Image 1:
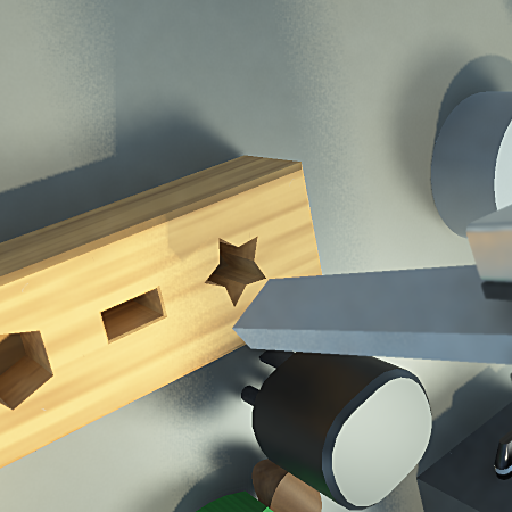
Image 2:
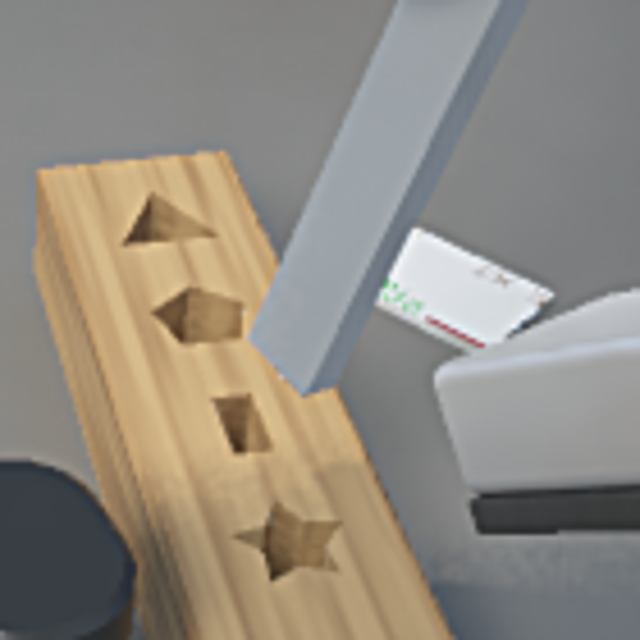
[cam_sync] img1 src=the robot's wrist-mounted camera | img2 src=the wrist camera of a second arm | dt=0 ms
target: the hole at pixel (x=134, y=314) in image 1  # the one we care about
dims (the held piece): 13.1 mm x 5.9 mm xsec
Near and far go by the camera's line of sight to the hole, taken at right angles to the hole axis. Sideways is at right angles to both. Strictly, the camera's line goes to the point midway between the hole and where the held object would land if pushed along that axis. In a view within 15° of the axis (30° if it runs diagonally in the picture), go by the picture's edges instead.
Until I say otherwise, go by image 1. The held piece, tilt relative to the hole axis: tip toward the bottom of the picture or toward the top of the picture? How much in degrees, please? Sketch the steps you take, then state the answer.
Tip at (257, 313)
50 mm back along its center line: (449, 312)
If it were straight, that would be at (455, 391)
The difference has a component of 68.4 px toward the top of the picture
At about 6.82 px/mm, that's 68.4 / 6.82 = 10.0 mm
Its rear end leans asin(10.0 / 50) = 12° that way, so its tip points toward the bottom of the picture
Answer: down, 12 degrees

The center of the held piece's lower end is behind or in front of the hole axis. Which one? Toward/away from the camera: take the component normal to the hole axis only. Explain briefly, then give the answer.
Image 1: tip at (257, 313), hole at (134, 314)
Image 2: tip at (287, 367), hole at (243, 421)
Let g be the gap along the axis, d the offset away from image 1's camera, and s the offset downward in image 1
s ≈ -10.4 mm
In image 1 it looks 21.6 mm out along the axis: 0.51 g + 0.86 d + 0.05 s = 21.6
In image 2 it looks 8.5 mm out along the axis: 0.75 g - 0.61 d + 0.26 s = 8.5
Solving: g = 24.2 mm, d = 11.4 mm
Answer: behind

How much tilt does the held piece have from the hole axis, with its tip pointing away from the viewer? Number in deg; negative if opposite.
7

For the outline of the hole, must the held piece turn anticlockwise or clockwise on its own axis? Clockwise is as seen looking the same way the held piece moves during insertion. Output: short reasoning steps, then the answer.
Across its tip, its midline runs from (241, 334) to (273, 292)
Matched to the hole, that would run from (235, 324) to (279, 302)
So it's rolled about 25° anticlockwise
Answer: clockwise

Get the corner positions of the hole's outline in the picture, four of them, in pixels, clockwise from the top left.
(101, 312), (158, 288), (165, 315), (109, 341)

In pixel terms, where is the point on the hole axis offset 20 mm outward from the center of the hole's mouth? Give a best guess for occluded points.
(181, 338)

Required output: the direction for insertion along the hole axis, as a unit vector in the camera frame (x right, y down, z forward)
[-0.55, -0.14, 0.82]

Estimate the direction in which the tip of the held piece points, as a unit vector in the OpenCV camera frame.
[-0.53, 0.09, 0.84]

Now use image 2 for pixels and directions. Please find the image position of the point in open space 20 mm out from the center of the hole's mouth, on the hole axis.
(257, 324)

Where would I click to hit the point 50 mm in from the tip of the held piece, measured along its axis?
(428, 73)

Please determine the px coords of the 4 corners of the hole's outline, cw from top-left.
(212, 395), (252, 391), (275, 448), (234, 453)

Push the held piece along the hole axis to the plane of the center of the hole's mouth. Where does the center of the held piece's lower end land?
(268, 488)

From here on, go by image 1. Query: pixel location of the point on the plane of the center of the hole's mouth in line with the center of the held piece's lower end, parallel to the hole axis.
(194, 288)
